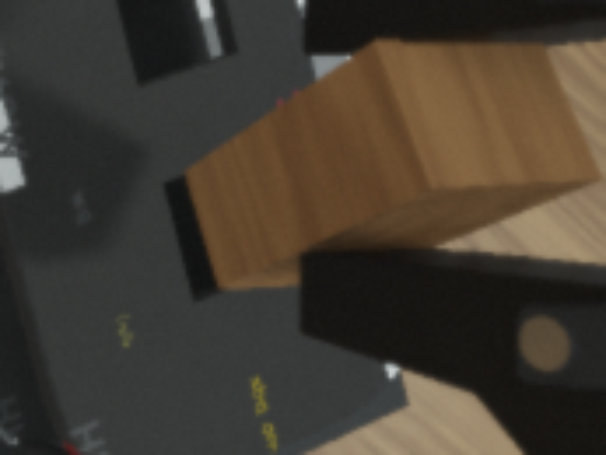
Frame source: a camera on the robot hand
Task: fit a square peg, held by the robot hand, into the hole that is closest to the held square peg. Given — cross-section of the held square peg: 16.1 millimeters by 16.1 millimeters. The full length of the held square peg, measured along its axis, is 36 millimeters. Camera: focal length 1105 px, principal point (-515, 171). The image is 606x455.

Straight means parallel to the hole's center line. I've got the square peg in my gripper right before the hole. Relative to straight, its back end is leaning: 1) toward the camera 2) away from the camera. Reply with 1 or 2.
1
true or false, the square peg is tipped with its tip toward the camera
false
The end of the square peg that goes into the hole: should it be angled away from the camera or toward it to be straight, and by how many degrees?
Toward the camera, 18°
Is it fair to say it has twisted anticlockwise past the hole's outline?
No
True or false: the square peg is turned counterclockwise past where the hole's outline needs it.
False
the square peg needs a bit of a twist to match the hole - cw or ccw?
ccw
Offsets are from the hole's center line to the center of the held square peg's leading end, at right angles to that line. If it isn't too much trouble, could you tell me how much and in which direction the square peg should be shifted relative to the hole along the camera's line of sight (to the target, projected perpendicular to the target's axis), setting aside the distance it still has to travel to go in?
8.7 mm away from the camera
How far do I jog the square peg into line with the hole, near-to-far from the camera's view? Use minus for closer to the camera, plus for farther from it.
+8.7 mm
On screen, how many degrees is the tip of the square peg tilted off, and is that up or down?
21°, down
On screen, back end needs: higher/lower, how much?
Lower, 21°
